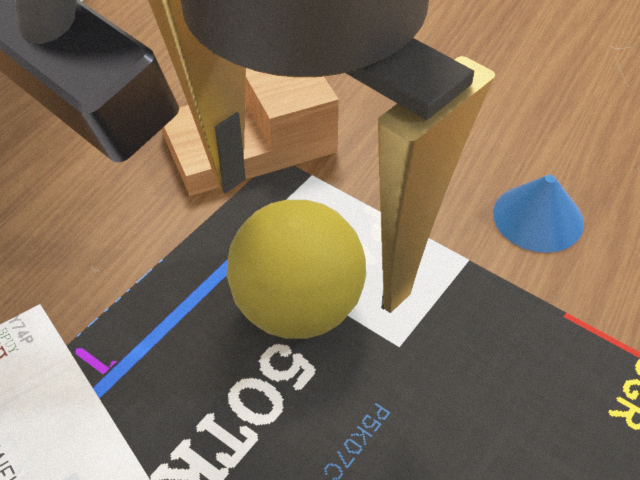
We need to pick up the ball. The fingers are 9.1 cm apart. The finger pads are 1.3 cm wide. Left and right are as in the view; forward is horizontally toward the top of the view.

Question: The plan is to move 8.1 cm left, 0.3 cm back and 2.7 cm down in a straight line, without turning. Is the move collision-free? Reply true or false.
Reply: true
